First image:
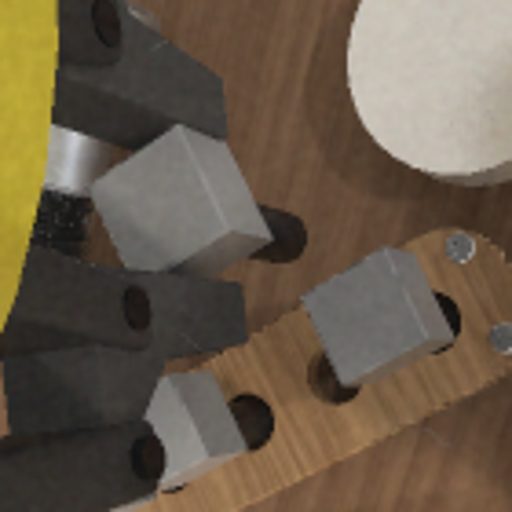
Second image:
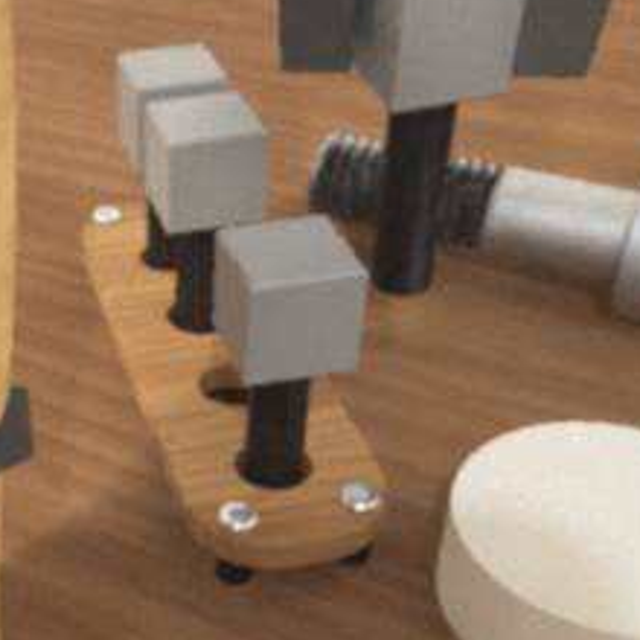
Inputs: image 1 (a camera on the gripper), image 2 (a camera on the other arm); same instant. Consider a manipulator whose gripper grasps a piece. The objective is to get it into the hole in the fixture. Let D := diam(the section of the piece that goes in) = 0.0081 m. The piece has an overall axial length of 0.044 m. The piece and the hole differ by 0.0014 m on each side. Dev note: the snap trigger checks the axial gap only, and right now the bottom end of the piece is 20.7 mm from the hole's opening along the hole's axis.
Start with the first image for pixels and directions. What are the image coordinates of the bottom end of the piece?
[283, 238]

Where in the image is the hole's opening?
[334, 375]

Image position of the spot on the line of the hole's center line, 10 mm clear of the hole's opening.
[313, 376]

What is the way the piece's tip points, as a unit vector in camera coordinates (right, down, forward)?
[0.37, -0.12, 0.92]

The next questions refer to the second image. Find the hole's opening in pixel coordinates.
[233, 384]

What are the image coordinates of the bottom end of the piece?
[401, 279]

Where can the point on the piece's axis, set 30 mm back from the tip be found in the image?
[427, 71]

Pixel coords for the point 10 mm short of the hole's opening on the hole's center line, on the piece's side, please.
[236, 329]

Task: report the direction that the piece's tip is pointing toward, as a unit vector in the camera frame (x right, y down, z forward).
[0.10, 0.73, 0.68]

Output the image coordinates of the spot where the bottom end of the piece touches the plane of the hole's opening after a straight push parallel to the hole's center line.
[383, 400]

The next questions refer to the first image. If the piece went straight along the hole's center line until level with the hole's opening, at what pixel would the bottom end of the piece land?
[330, 249]

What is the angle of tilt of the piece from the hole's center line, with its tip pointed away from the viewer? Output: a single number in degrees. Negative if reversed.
3

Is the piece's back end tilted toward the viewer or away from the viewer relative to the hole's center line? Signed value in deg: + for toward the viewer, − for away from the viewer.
3

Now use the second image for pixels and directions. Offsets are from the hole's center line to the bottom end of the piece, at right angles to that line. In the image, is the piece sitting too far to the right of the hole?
Yes

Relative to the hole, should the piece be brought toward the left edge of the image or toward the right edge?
It should be brought toward the left edge.
